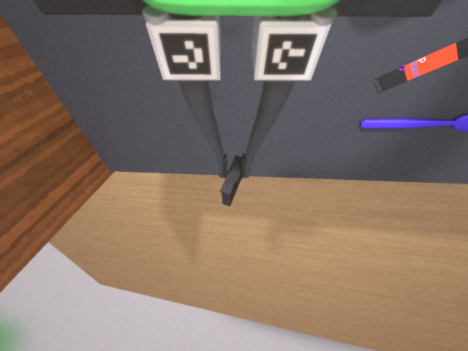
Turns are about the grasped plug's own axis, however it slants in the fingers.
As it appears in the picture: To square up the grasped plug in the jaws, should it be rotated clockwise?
No

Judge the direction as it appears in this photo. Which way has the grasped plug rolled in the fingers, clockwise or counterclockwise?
Clockwise

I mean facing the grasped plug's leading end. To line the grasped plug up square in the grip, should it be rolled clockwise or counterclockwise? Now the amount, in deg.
21° clockwise
